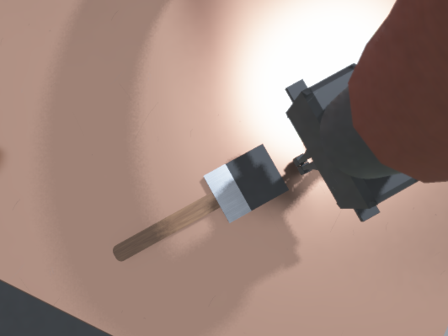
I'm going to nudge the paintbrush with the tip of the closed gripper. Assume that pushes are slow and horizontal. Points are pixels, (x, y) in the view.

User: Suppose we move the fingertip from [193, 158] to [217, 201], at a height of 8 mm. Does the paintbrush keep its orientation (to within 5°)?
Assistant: Yes.
